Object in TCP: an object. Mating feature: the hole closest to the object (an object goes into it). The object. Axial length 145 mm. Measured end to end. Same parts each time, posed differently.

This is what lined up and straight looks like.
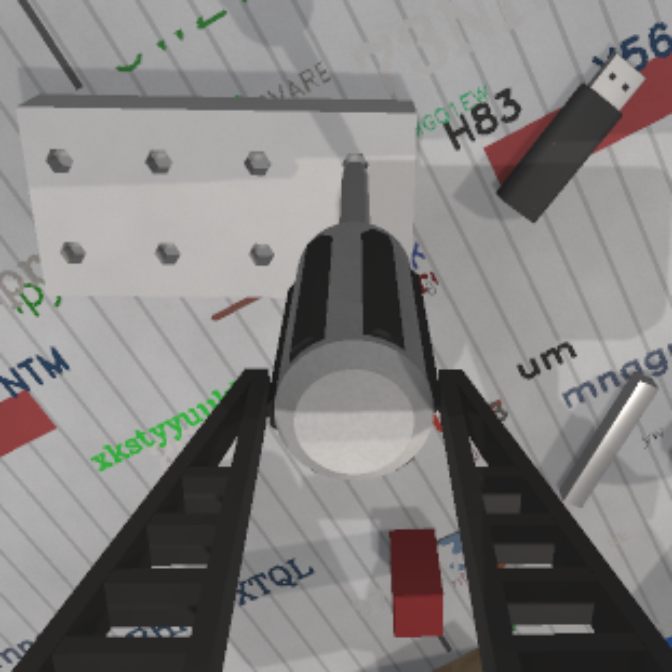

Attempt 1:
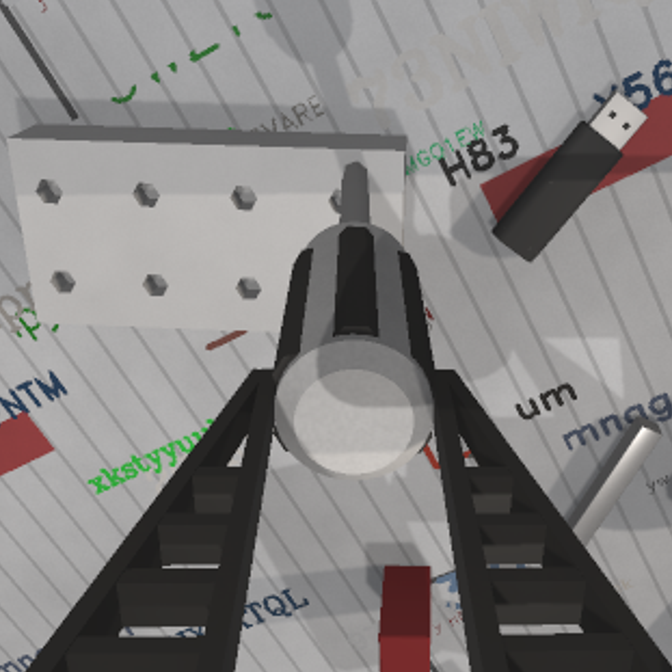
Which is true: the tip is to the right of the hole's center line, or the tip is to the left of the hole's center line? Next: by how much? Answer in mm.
3.9 mm right

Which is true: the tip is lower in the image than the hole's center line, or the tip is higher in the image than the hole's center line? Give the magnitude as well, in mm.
8.3 mm higher

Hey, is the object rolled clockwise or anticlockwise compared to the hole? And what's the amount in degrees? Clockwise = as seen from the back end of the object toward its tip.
21 degrees anticlockwise

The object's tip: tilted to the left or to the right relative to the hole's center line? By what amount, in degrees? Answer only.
5 degrees left

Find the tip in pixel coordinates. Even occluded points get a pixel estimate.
(355,173)

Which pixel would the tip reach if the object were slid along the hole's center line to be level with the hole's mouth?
(355,172)

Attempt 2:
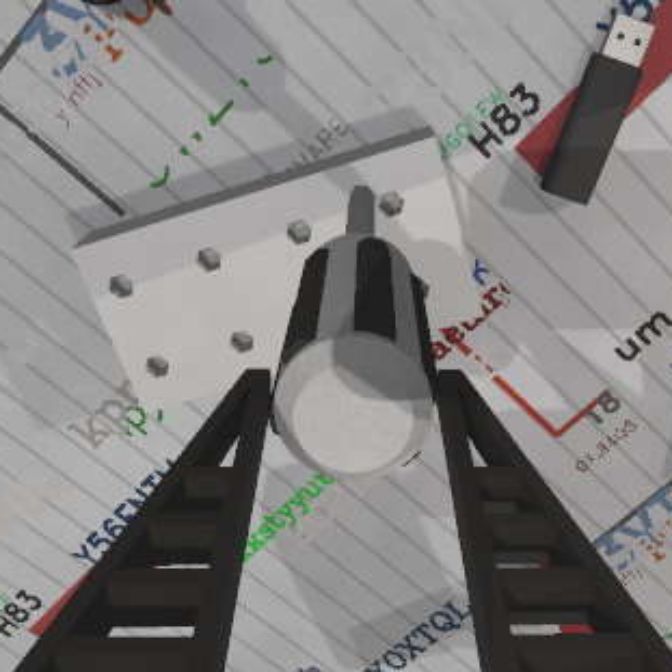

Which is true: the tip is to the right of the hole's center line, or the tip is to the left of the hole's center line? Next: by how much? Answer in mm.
8.5 mm left

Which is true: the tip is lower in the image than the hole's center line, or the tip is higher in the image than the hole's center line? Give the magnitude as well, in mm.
3.4 mm higher

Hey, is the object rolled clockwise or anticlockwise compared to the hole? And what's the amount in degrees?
11 degrees clockwise

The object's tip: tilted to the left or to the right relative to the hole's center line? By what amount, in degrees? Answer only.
0 degrees

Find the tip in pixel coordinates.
(361,196)

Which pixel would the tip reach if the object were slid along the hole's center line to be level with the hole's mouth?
(361,192)

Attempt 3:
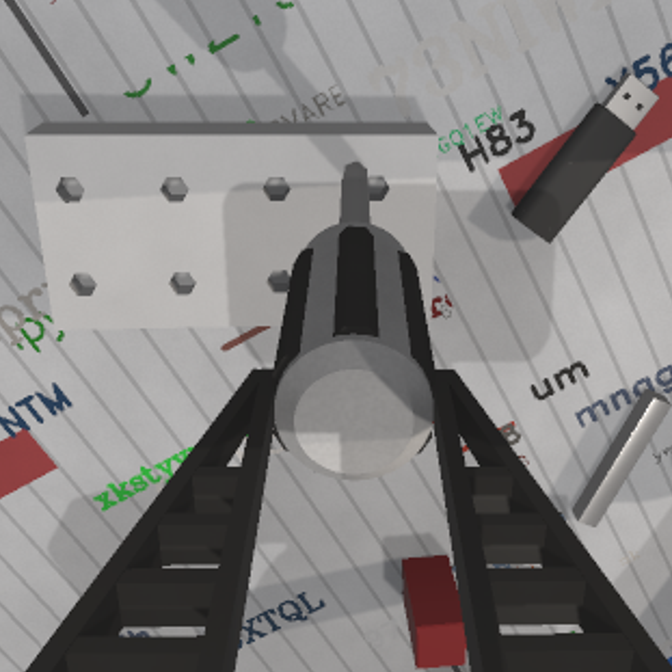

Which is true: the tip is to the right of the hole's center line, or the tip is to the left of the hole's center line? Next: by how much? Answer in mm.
6.1 mm left

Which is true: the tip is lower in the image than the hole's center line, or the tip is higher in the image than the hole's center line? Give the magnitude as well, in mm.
4.9 mm higher

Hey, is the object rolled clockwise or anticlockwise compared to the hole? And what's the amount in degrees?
21 degrees anticlockwise

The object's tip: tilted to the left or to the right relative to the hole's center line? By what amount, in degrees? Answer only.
4 degrees right

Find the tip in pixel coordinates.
(355,173)

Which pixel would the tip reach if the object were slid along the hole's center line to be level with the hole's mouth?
(354,171)

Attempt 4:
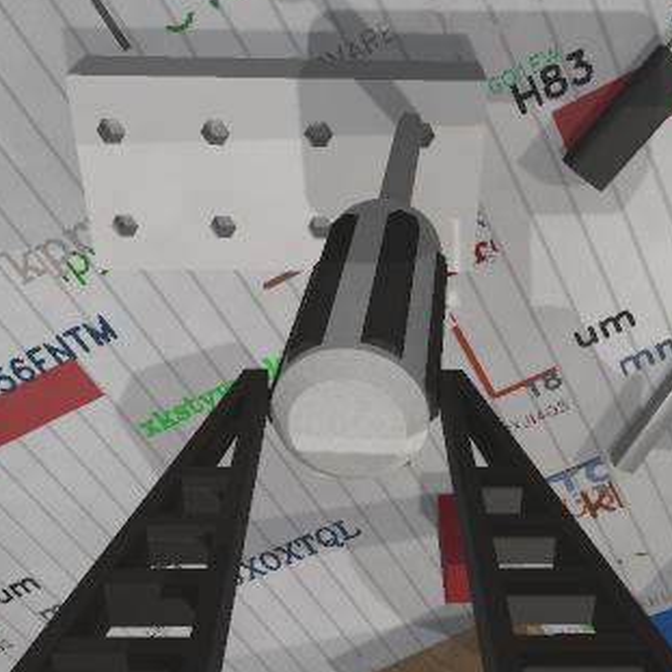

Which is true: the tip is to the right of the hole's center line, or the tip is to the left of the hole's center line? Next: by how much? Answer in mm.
2.3 mm left

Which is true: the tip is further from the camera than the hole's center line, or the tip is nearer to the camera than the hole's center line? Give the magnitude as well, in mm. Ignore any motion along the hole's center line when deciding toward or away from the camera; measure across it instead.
4.1 mm nearer

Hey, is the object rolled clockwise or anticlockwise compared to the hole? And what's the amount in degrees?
0 degrees

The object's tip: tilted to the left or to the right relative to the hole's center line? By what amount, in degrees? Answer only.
6 degrees right

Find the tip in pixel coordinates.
(410,124)

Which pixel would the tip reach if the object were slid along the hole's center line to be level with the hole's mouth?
(410,122)

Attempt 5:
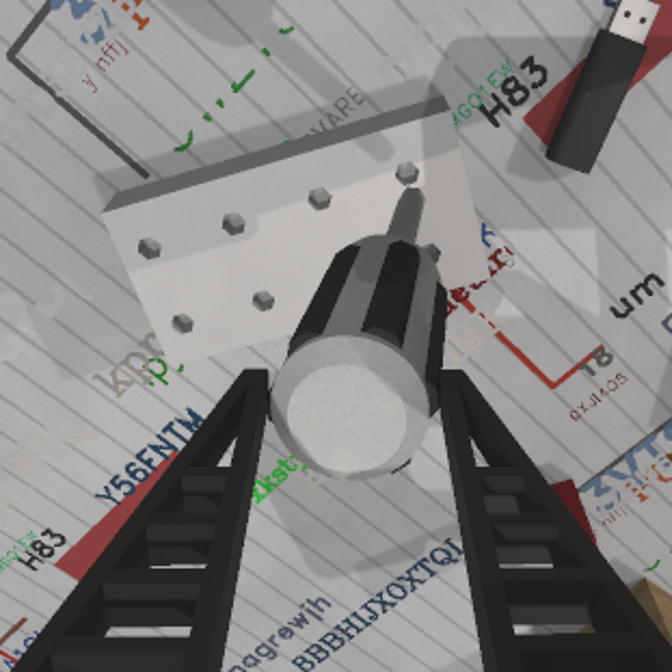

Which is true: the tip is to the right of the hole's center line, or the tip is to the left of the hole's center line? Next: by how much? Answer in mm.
0.0 mm

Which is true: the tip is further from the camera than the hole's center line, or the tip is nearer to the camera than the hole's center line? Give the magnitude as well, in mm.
0.1 mm further

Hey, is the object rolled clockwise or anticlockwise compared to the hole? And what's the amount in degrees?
17 degrees clockwise

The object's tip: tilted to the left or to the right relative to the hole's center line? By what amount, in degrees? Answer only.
6 degrees right

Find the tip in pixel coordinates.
(412,198)

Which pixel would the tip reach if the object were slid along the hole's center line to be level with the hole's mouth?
(407,173)

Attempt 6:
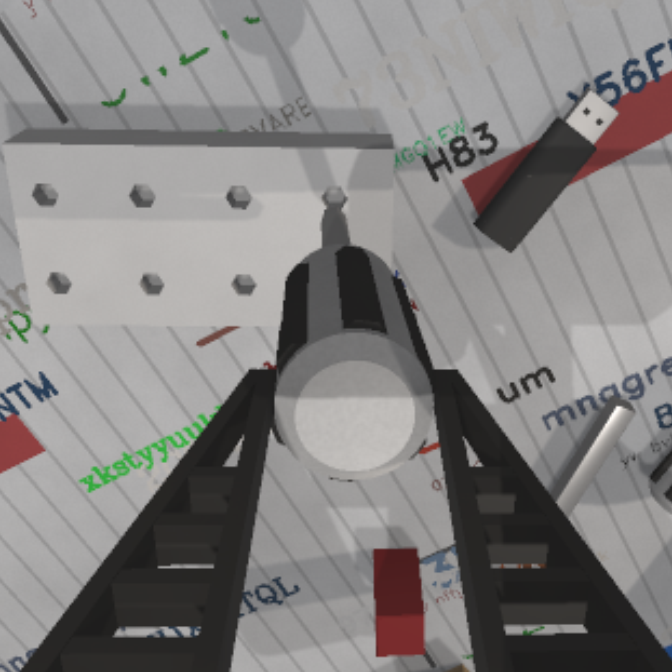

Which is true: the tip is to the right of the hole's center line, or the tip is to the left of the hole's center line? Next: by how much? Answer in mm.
0.2 mm right

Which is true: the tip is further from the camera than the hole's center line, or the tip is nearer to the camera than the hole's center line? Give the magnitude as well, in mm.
2.3 mm further

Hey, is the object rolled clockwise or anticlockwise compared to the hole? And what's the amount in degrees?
14 degrees anticlockwise

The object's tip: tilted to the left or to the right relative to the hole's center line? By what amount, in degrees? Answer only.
2 degrees left

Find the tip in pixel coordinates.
(333,218)

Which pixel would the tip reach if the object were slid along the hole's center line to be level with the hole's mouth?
(334,206)

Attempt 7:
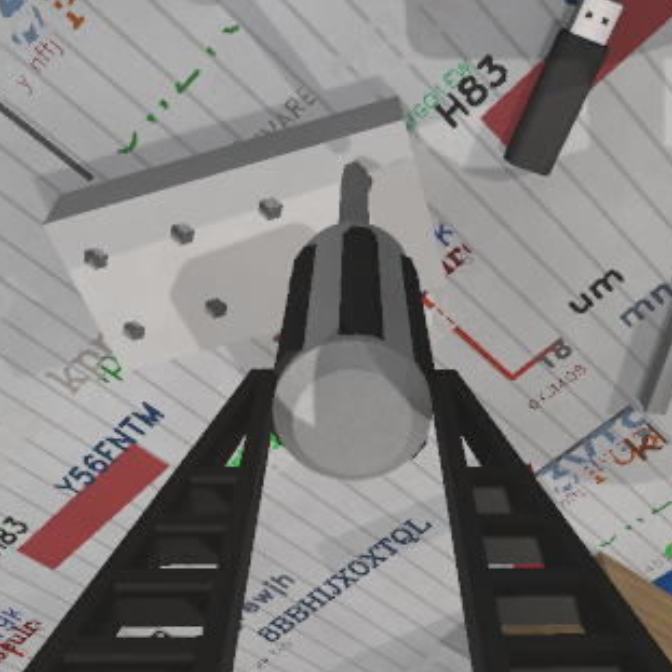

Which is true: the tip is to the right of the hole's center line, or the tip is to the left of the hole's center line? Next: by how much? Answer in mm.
1.4 mm left

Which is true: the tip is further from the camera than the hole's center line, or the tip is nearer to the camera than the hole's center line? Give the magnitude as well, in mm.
8.6 mm nearer

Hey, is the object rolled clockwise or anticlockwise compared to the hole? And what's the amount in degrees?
1 degree clockwise

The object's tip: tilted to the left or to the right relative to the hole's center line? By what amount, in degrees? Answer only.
1 degree right

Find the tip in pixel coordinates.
(354,173)

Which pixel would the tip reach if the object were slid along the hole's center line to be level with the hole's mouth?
(352,155)
